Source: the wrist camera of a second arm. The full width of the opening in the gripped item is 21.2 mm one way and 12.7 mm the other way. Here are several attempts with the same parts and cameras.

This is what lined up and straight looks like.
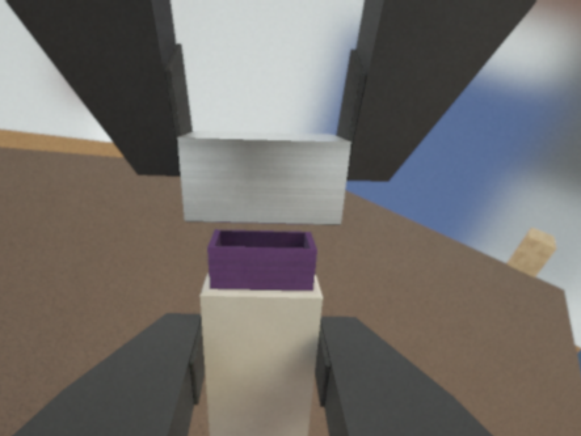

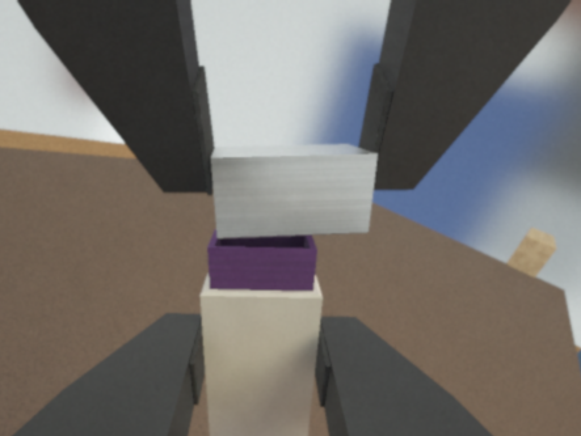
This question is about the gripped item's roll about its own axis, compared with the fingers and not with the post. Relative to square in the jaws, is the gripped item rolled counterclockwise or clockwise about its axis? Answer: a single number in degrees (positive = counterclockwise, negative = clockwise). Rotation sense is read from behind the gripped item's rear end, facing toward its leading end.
4
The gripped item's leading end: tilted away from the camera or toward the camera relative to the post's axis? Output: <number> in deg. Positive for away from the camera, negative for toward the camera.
0
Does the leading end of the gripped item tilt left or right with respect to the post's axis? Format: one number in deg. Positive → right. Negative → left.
2
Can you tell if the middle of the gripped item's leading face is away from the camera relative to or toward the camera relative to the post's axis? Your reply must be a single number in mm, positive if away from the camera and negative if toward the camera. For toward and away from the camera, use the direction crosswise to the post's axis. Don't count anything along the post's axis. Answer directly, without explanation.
0.8
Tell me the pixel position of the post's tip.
(262, 239)
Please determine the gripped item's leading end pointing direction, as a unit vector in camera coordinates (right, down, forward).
[0.01, 0.87, 0.48]

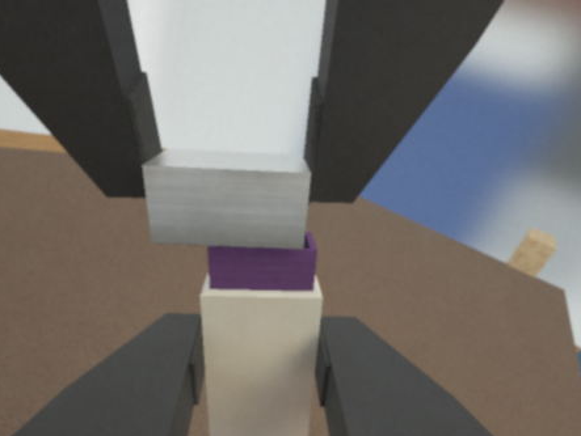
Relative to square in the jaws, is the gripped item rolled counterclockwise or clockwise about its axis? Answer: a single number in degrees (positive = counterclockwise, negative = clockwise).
0
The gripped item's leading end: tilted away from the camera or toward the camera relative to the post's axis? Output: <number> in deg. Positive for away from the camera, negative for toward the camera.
3
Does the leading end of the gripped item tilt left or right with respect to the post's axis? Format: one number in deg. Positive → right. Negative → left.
-1
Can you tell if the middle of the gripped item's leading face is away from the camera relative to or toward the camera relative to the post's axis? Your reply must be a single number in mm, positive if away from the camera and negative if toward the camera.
0.4
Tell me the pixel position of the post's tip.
(262, 239)
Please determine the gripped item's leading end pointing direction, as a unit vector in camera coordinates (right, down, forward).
[-0.04, 0.85, 0.52]

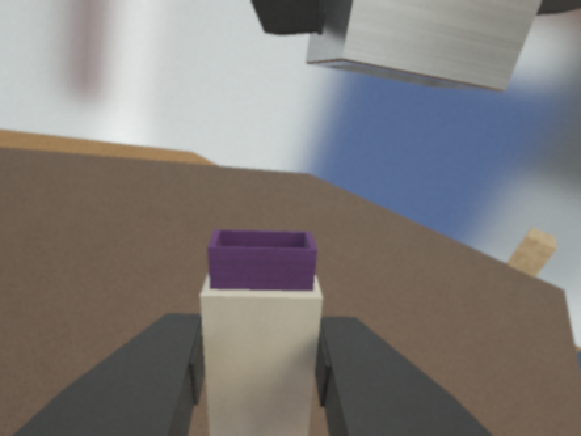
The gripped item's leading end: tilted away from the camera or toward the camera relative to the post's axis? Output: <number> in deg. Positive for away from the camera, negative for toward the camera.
1
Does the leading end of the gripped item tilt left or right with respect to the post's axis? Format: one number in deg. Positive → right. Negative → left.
-7
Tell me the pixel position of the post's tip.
(262, 239)
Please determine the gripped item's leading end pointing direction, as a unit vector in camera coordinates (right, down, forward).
[-0.14, 0.85, 0.51]

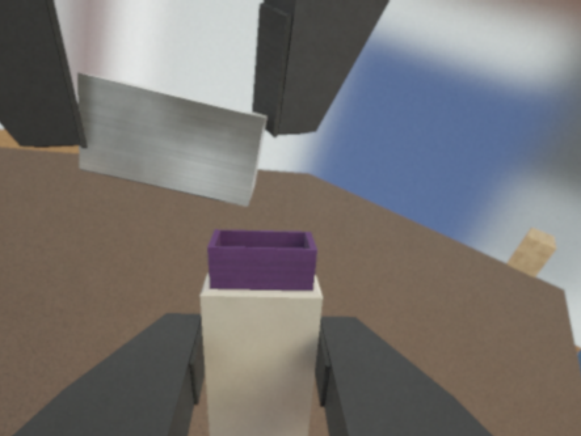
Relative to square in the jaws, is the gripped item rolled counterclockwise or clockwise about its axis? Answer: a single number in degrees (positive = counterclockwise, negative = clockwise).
-26
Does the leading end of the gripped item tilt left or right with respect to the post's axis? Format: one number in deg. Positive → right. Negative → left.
-11
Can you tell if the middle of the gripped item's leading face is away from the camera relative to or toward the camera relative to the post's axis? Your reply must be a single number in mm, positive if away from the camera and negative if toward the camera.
-0.4
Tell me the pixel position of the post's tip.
(262, 239)
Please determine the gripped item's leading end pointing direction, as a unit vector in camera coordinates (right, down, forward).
[-0.21, 0.86, 0.47]
